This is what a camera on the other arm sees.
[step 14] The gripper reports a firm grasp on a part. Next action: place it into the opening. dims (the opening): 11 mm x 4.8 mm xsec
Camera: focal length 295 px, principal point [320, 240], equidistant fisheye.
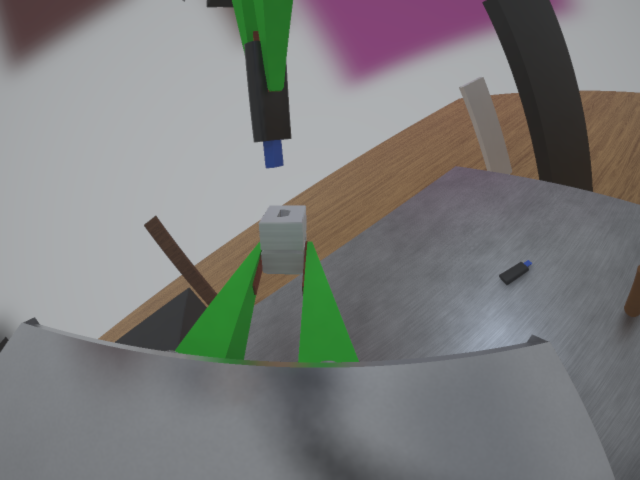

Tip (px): [276, 166]
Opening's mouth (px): [284, 213]
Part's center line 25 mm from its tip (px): [270, 106]
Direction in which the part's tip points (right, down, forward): [0.08, 0.94, 0.33]
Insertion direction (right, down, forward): [0.00, 0.92, 0.39]
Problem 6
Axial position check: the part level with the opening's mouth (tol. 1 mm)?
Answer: No
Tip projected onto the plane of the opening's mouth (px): [277, 213]
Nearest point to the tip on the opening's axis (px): [282, 166]
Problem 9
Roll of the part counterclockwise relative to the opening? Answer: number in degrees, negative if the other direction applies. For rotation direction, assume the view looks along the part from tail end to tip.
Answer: -26.9
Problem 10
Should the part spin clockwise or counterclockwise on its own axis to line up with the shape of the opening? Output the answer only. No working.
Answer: Counterclockwise
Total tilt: 5.9°
